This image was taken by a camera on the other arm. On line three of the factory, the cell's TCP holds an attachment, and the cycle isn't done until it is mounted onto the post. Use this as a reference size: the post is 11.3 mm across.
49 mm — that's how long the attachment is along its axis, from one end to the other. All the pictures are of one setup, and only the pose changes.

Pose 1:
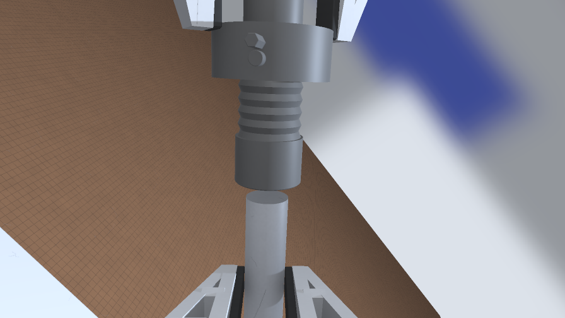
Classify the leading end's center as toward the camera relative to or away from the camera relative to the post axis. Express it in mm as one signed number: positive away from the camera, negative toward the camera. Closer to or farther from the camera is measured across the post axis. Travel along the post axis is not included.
0
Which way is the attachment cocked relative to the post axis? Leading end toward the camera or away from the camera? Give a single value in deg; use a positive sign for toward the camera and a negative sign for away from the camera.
0
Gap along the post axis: 4 mm

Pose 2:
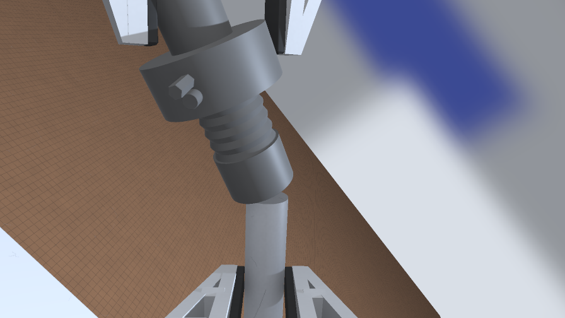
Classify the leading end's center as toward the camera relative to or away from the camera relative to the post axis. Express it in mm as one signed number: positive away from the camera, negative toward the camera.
-1
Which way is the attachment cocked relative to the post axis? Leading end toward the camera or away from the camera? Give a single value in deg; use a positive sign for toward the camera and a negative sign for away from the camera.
-13
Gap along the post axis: 4 mm

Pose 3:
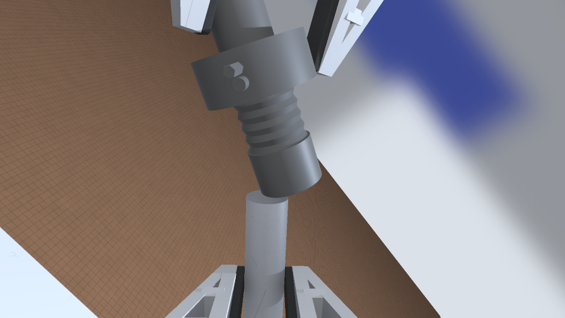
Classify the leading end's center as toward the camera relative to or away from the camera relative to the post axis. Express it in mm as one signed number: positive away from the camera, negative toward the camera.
+4
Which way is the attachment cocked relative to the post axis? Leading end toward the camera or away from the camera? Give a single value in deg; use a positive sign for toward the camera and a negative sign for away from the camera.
-5
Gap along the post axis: 3 mm

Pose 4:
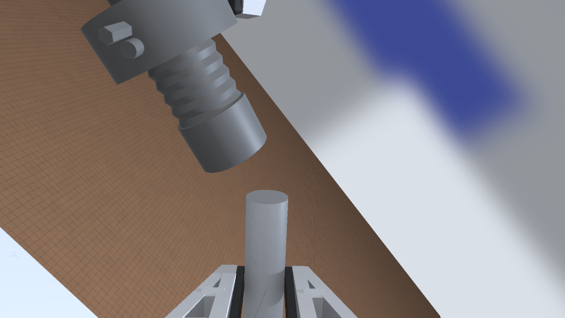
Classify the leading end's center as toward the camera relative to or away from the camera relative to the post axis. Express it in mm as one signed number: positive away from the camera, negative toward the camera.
-5
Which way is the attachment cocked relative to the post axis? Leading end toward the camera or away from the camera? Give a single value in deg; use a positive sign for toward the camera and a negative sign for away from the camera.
-10
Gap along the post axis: 13 mm

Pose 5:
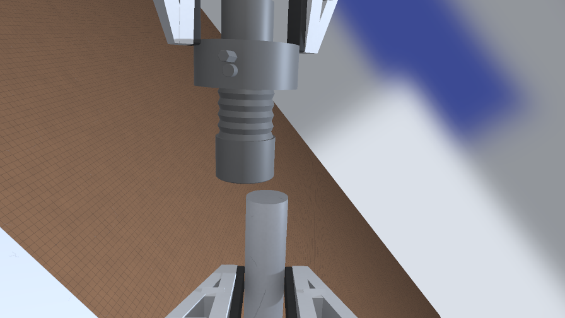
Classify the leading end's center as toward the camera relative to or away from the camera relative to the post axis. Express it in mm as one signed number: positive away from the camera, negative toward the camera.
+13
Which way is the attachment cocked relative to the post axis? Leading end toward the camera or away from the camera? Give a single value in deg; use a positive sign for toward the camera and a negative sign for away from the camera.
0
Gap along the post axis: 2 mm

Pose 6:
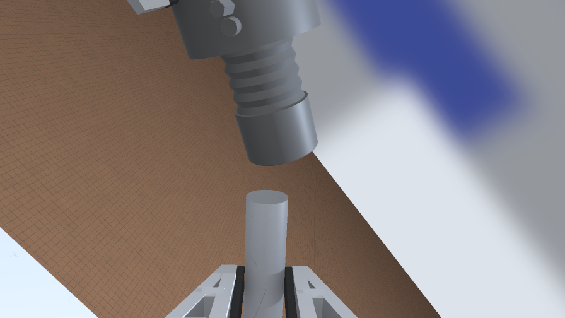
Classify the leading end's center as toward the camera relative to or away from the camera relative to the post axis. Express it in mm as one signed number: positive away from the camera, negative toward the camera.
-6
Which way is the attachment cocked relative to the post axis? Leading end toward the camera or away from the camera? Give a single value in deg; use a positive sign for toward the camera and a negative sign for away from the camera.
-11
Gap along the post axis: 14 mm

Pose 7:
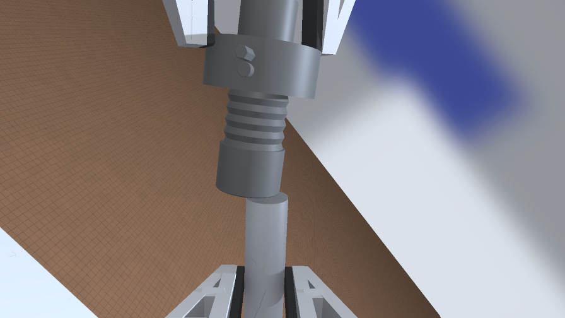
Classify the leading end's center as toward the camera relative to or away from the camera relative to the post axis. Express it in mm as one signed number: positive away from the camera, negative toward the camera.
+3
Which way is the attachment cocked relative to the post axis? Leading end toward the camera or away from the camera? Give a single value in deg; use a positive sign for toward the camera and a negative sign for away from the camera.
+3
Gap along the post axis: 1 mm

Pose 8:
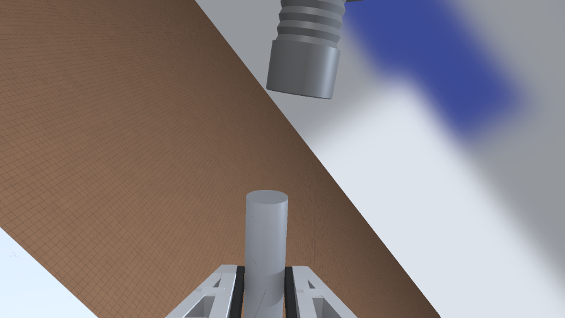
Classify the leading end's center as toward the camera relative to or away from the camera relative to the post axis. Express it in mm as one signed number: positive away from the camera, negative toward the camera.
+4
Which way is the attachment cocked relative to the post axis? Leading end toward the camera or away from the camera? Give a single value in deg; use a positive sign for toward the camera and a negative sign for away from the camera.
+1
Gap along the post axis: 27 mm
